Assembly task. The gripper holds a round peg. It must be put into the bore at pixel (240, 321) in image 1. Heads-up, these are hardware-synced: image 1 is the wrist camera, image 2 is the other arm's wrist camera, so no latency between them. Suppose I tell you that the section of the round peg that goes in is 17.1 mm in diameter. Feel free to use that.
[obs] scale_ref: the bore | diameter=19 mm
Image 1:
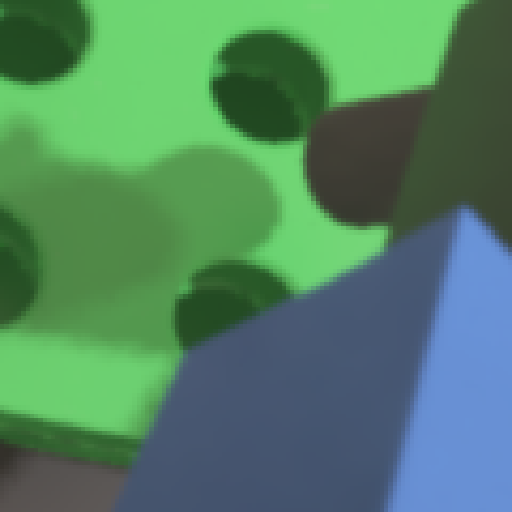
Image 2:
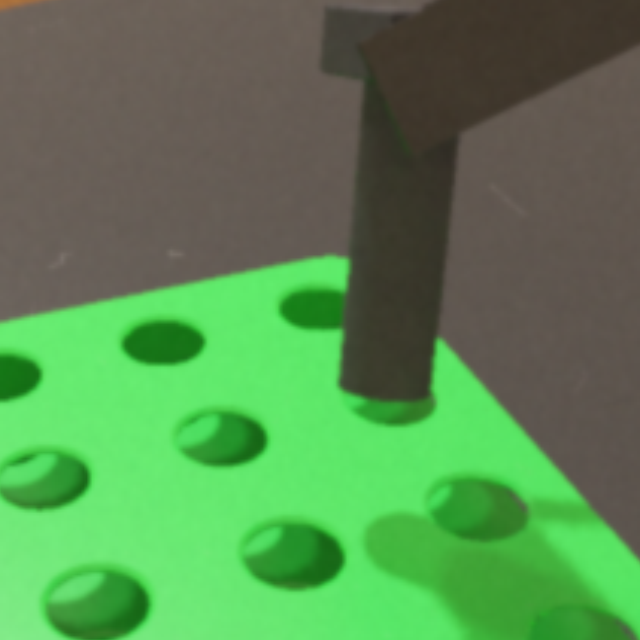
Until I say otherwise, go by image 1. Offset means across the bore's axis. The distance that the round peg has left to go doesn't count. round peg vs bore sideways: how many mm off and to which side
9 mm, right
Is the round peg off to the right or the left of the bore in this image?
The right
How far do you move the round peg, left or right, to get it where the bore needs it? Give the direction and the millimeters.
9 mm left
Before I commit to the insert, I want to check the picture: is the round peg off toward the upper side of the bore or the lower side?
It's off toward the upper side in the picture.
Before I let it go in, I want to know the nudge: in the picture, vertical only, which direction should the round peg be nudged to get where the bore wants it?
Down
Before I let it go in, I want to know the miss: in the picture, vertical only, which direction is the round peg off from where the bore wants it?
Up
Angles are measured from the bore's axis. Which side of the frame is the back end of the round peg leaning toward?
Right
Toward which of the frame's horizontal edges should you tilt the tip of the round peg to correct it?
Toward the bottom edge
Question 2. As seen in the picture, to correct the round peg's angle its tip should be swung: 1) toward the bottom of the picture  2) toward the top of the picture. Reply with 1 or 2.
1
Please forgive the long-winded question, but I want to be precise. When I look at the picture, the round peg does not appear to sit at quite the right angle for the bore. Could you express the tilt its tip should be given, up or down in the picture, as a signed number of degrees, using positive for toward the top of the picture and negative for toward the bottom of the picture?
-11°
